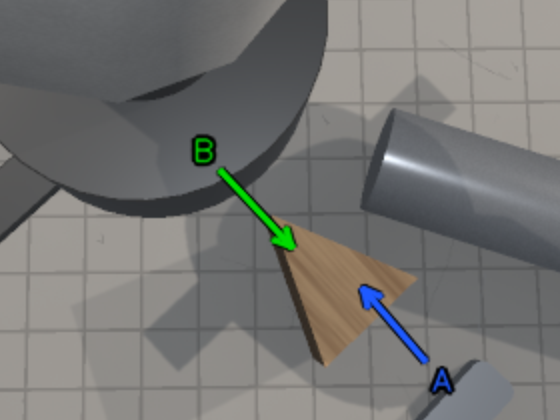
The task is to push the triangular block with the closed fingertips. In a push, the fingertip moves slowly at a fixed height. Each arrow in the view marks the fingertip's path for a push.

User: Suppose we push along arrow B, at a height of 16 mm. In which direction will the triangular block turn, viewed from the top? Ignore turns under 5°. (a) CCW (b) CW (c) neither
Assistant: c
